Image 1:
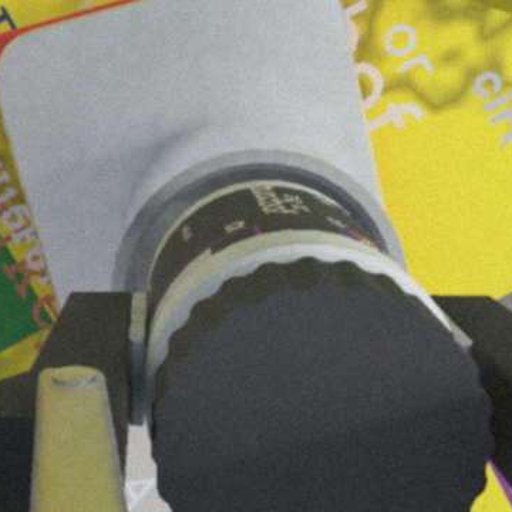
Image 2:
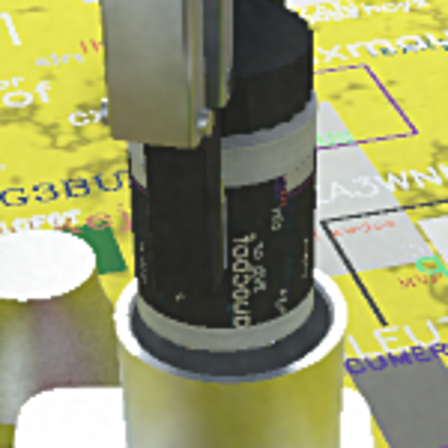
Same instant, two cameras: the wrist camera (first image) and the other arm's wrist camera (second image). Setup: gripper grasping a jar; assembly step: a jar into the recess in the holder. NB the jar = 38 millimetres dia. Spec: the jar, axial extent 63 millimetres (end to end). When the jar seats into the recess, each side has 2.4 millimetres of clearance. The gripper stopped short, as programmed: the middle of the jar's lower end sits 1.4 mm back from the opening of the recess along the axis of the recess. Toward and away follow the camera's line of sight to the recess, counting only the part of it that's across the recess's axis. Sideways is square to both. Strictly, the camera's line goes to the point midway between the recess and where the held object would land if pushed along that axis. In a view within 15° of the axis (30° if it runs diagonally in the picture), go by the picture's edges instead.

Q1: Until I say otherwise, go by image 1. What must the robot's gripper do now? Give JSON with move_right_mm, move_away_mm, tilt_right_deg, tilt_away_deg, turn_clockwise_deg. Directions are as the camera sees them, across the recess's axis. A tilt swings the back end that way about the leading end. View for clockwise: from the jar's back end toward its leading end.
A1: {"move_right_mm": -0.8, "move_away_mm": 1.0, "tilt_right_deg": 0, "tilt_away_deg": 0, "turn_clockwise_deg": 0}
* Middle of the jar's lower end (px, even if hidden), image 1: (261, 292)
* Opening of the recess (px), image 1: (258, 297)
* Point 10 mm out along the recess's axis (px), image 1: (265, 313)
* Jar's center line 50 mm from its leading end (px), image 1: (304, 402)
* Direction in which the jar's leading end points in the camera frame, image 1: [0.03, -0.25, 0.97]
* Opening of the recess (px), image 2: (230, 312)
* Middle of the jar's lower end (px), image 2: (225, 305)
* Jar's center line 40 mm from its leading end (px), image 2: (221, 141)
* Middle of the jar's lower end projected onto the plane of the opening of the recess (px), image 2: (225, 310)
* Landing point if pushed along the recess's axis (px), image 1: (261, 289)
